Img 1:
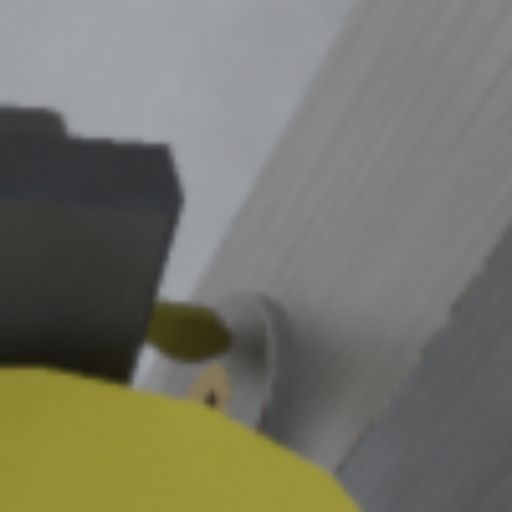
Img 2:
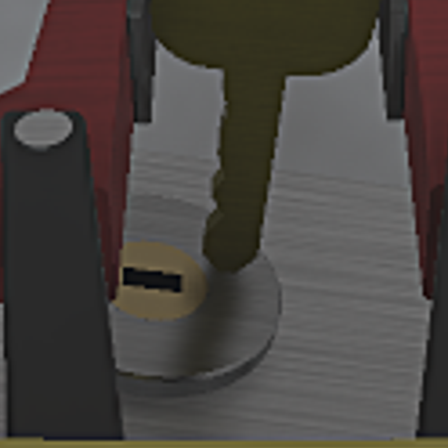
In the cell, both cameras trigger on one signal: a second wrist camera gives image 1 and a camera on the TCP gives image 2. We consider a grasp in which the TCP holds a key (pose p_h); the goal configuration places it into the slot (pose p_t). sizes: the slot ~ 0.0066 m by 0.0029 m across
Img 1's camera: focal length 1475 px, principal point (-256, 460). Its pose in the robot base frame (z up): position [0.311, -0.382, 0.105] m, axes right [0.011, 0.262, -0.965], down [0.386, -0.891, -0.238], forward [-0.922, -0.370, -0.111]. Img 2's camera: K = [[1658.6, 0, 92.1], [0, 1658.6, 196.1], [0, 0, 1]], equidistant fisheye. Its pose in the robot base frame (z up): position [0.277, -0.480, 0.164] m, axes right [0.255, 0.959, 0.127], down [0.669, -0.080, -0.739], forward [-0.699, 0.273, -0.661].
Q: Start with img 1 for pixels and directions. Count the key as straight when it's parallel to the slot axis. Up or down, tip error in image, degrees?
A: Up 7°
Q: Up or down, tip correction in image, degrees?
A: Down 7°
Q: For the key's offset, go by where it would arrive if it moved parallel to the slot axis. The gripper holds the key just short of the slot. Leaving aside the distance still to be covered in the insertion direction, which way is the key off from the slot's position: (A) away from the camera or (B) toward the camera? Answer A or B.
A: B
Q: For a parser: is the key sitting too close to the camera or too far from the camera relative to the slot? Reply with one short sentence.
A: It is too close to the camera.
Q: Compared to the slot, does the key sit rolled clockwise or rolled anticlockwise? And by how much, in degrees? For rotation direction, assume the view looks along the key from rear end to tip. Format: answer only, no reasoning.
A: clockwise, 1°
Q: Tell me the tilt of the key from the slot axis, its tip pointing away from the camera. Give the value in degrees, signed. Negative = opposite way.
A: 1
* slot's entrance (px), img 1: (202, 417)
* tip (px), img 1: (228, 339)
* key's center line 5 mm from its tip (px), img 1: (184, 333)
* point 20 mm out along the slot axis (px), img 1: (33, 373)
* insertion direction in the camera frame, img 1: [0.96, 0.24, 0.11]
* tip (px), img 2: (227, 264)
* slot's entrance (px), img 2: (152, 280)
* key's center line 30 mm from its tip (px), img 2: (255, 63)
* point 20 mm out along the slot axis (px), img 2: (182, 140)
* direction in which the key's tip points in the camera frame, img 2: [-0.04, 0.69, 0.72]
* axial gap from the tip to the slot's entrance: 0.3 mm
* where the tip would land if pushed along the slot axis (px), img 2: (226, 266)
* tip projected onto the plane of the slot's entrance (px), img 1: (231, 340)
